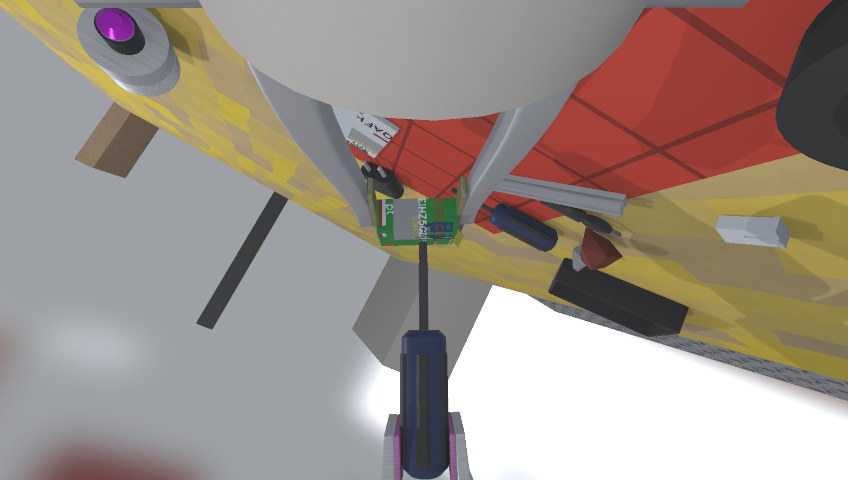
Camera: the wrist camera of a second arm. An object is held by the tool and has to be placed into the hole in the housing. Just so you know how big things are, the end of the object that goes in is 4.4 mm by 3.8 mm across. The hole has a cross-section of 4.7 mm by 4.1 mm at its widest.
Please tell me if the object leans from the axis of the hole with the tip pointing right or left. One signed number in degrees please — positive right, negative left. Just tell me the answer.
1
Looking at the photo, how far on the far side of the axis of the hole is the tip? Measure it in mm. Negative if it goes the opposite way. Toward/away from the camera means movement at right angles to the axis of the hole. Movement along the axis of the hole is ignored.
-1
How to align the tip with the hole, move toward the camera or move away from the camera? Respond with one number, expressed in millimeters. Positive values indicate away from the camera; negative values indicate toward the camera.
1
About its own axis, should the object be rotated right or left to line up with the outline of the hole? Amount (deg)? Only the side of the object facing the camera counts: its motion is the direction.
Can't tell exactly from this view: somewhere between 43° left and 8° right. A closer look or another angle would help.
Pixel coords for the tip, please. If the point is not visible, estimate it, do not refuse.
[422, 242]
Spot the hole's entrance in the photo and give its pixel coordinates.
[418, 237]
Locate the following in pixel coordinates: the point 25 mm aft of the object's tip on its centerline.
[423, 294]
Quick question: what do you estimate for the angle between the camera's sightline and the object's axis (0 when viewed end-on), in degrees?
78
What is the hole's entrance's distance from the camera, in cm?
18.1 cm
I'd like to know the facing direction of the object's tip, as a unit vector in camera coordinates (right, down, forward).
[-0.01, -0.98, 0.22]
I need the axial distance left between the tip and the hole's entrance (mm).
3
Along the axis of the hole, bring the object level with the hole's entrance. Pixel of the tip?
[422, 236]
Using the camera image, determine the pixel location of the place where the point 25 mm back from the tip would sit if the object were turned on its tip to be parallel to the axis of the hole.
[424, 294]
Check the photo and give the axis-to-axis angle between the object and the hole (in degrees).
1
